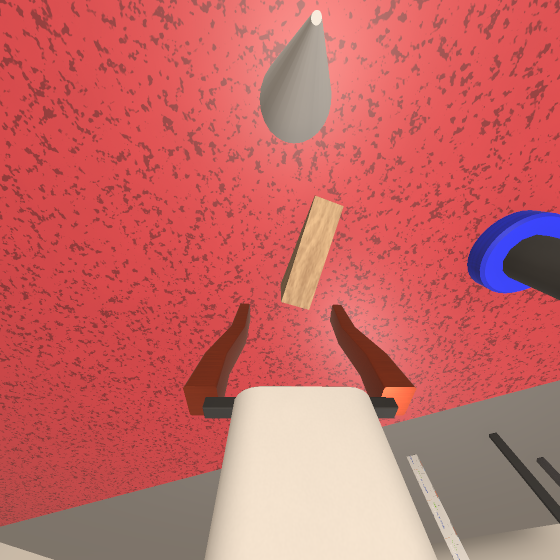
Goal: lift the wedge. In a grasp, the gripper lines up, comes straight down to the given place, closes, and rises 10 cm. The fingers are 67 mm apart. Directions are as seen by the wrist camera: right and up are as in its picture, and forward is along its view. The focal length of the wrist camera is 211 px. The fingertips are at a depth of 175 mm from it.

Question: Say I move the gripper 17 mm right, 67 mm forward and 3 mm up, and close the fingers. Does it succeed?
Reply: No

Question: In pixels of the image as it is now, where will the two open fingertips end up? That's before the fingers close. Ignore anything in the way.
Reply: (272, 300) and (331, 301)

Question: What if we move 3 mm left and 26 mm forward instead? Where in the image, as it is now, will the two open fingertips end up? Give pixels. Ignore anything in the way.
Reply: (250, 308) and (321, 308)

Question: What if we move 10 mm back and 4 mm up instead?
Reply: (248, 309) and (333, 310)
